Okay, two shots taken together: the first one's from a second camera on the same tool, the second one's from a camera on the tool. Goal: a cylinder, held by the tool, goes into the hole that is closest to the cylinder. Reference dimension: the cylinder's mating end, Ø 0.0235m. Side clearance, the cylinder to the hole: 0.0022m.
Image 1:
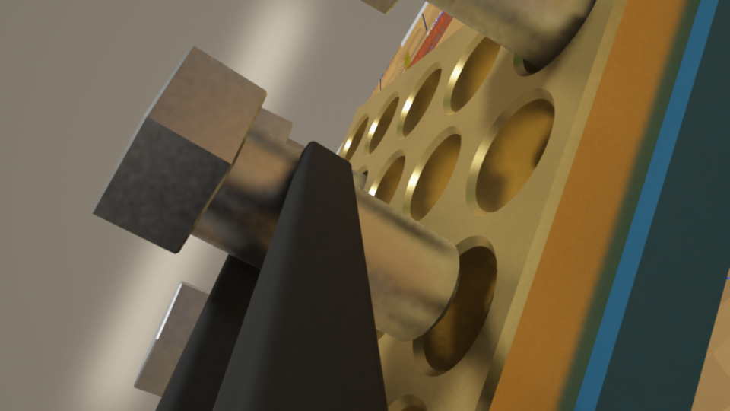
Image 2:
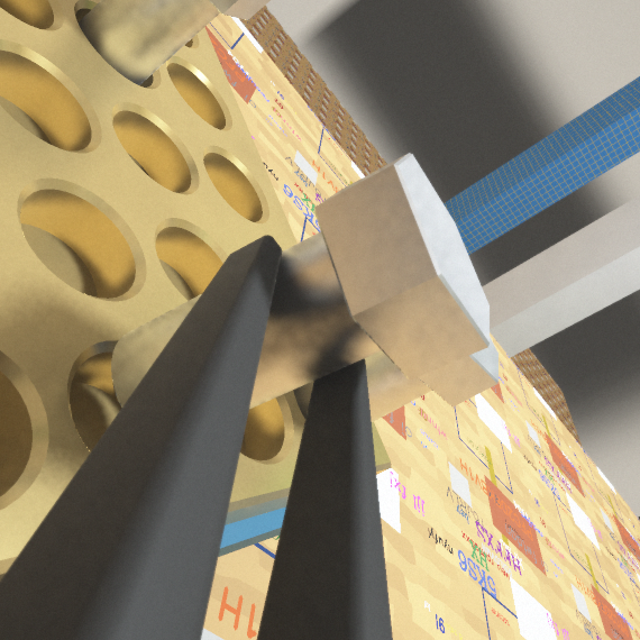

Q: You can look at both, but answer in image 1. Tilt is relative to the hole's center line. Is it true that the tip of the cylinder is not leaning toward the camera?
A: Yes
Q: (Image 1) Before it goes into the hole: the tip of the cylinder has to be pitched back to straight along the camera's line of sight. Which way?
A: Toward the lens
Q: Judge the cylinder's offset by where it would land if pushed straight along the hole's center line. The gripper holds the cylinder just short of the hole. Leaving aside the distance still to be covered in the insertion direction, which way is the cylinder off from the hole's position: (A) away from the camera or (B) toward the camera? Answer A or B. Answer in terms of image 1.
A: A
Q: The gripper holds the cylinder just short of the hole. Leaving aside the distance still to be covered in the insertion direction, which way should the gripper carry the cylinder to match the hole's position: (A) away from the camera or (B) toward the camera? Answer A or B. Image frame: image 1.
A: B
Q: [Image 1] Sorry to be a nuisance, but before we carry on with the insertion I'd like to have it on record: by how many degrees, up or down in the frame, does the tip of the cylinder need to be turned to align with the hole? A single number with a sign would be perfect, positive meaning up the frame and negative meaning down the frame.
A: +5°
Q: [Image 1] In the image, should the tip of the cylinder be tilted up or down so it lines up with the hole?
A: up
